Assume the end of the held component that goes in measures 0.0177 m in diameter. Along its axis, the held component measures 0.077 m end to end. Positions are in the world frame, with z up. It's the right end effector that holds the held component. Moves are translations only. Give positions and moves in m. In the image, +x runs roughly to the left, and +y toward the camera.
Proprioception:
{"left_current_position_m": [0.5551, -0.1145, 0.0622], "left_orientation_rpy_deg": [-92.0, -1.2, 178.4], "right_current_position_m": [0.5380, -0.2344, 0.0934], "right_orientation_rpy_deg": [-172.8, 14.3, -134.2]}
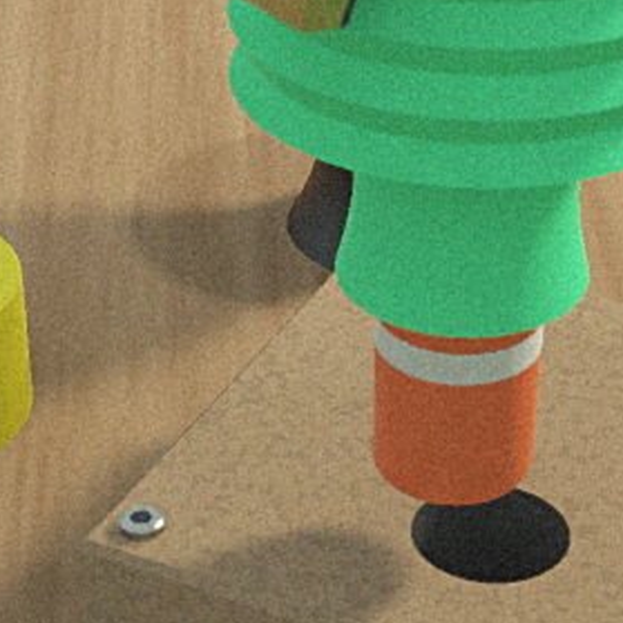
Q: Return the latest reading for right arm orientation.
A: [-172.8, 14.3, -134.2]
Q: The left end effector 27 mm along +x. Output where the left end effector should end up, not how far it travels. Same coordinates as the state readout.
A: [0.5821, -0.1145, 0.0622]
